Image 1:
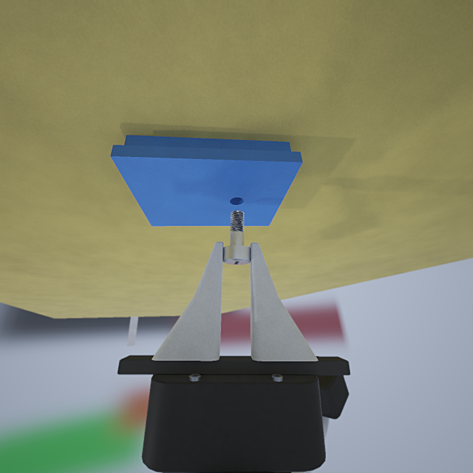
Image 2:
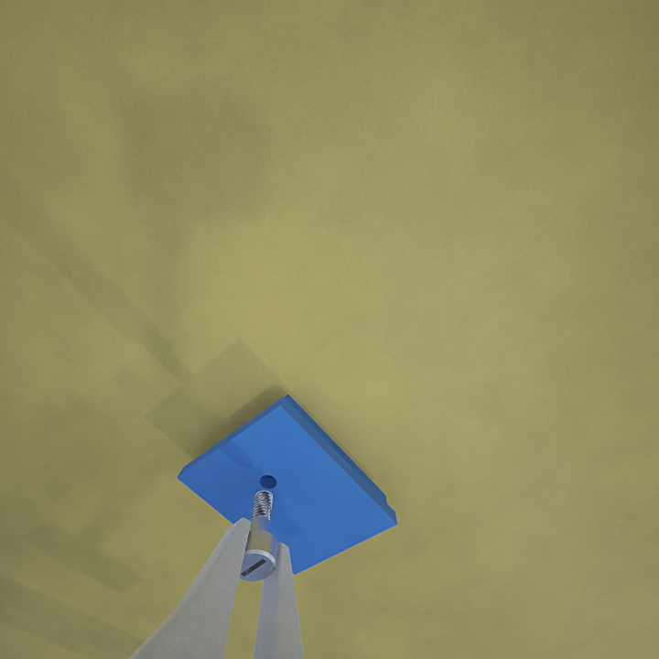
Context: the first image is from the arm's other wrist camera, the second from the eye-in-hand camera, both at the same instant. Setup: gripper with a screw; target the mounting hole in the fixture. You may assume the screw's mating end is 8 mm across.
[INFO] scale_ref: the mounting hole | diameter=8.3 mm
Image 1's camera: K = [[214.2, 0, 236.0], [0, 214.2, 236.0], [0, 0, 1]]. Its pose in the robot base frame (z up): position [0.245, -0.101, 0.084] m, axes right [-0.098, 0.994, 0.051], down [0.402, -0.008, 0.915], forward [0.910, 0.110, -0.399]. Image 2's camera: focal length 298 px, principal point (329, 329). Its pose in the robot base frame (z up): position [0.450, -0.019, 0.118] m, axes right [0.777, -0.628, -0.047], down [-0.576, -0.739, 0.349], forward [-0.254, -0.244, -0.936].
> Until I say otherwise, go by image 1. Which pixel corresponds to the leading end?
(237, 212)
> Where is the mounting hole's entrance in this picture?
(236, 201)
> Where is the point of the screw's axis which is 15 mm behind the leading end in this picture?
(237, 237)
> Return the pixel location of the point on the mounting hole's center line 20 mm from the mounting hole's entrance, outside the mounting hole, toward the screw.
(238, 232)
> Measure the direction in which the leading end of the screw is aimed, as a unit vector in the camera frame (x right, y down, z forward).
[0.01, -0.96, 0.29]
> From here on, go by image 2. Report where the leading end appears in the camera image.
(264, 496)
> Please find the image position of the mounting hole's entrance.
(268, 482)
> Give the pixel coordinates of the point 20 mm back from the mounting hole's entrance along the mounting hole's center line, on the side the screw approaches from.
(256, 523)
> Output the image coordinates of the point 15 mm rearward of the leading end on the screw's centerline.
(259, 529)
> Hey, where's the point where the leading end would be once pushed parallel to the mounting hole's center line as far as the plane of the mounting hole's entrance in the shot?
(268, 482)
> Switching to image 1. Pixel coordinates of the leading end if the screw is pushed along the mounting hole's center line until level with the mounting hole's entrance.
(236, 201)
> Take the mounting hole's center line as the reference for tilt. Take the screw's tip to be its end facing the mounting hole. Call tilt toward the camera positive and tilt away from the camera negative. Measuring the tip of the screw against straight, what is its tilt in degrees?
+7°
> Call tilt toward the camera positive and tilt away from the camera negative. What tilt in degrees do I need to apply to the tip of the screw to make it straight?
-7°
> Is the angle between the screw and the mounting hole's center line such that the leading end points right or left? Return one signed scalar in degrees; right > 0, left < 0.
4
